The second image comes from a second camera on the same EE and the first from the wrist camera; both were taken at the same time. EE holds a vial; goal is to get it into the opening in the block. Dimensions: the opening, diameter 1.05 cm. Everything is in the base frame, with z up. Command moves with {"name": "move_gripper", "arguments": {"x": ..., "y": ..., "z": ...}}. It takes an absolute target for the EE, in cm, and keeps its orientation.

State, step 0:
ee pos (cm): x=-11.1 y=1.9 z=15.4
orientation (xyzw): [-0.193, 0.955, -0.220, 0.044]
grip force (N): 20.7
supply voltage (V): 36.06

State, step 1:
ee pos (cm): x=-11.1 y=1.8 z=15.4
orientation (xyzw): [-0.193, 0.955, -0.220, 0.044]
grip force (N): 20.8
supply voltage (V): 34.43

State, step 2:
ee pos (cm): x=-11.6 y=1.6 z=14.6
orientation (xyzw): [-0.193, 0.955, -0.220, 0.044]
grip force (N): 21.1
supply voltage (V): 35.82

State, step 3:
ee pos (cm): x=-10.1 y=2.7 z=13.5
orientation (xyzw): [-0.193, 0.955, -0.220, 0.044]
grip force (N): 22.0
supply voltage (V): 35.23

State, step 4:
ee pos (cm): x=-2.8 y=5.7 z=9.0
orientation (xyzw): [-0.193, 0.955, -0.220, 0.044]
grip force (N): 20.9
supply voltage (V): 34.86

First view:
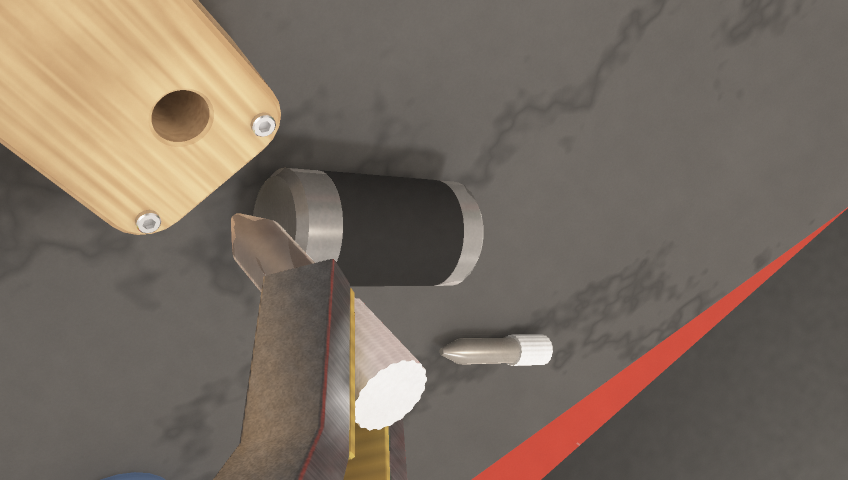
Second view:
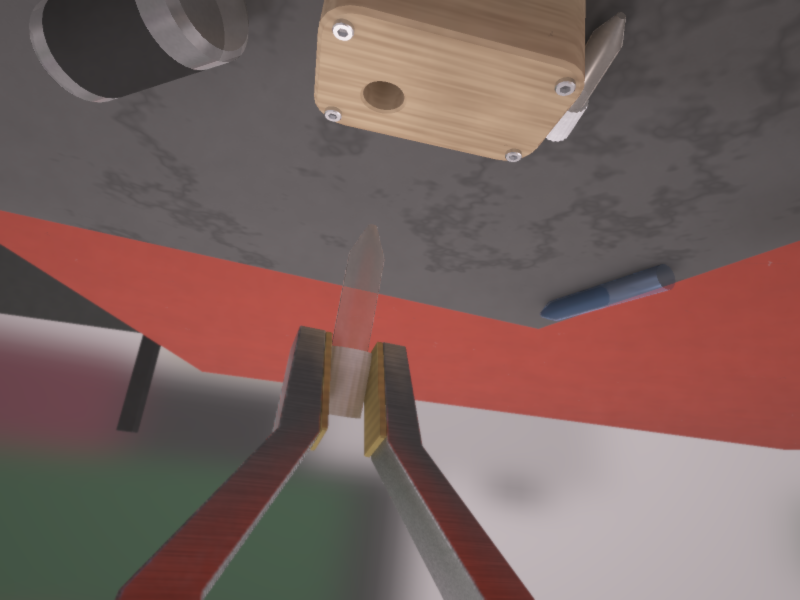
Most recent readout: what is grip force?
20.9 N
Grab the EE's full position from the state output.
x=-2.8 y=5.7 z=9.0
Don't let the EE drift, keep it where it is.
{"name": "move_gripper", "arguments": {"x": -2.8, "y": 5.7, "z": 9.0}}
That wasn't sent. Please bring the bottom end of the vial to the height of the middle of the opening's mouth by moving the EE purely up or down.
{"name": "move_gripper", "arguments": {"x": -2.8, "y": 5.7, "z": 5.5}}
